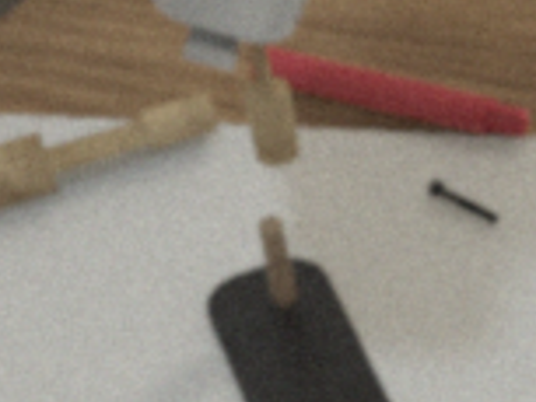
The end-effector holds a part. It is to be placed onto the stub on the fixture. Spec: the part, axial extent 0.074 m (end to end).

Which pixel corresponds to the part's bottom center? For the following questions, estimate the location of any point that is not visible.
(278,155)
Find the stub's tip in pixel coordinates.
(270,224)
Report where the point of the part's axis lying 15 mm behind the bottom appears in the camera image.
(268,101)
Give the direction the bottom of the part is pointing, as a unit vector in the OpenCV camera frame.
[0.09, 0.78, 0.62]
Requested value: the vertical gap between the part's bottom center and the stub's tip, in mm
14.0
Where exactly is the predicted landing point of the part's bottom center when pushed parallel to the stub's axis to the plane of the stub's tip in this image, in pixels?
(286,196)
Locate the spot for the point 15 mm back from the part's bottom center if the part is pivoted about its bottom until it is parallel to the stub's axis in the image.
(269,108)
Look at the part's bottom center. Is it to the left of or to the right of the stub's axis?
right
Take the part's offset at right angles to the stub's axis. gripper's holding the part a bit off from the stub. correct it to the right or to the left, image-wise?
to the left
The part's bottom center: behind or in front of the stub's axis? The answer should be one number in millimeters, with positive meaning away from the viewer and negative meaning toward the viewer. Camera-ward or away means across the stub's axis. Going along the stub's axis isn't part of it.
8.2
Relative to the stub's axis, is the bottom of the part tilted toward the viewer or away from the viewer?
toward
